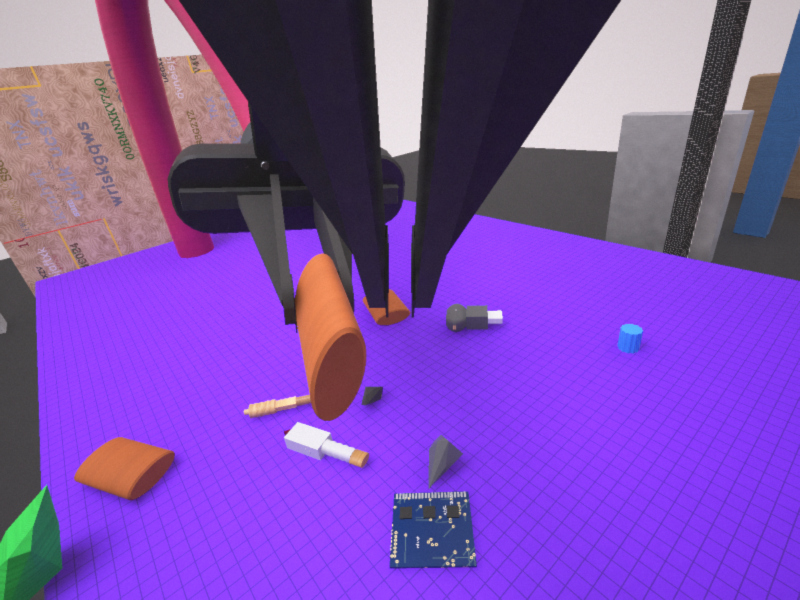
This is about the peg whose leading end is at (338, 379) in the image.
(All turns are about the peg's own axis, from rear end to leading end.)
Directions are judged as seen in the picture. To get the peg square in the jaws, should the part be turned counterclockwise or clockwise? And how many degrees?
Counterclockwise, 12°
